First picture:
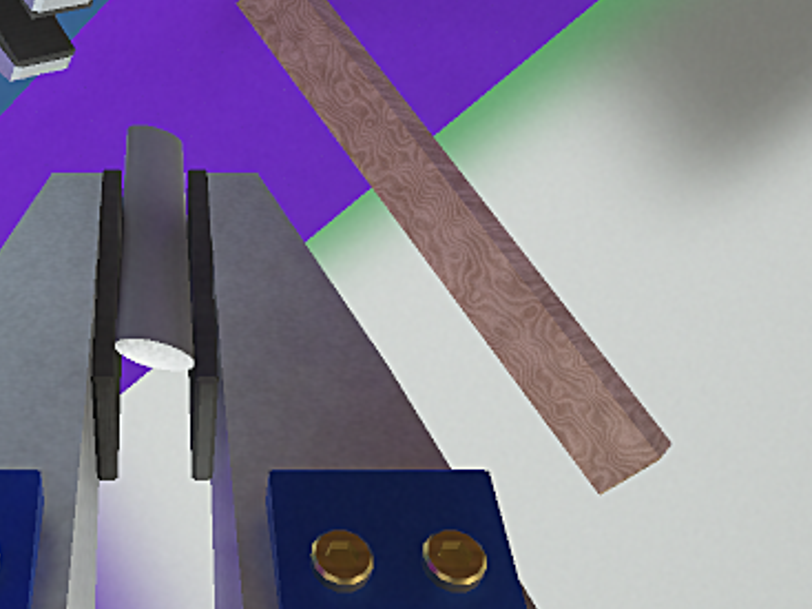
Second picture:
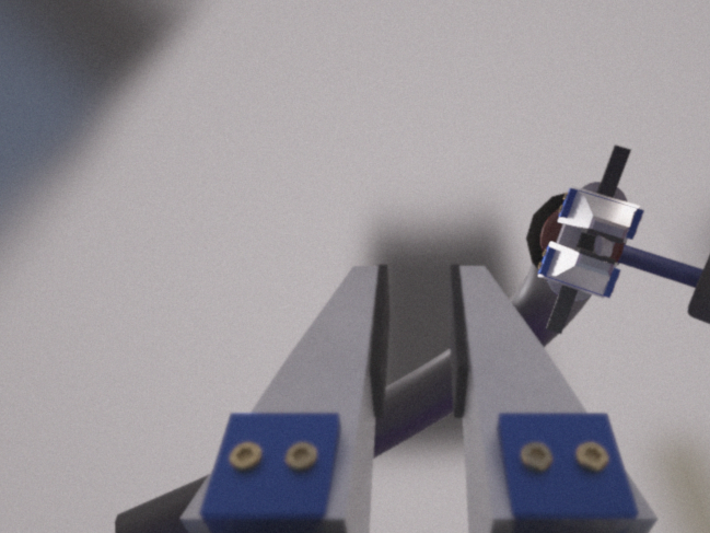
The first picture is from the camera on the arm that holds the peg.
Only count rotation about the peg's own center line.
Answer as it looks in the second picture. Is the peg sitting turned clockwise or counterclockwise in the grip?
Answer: Counterclockwise

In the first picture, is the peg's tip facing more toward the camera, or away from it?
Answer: Away
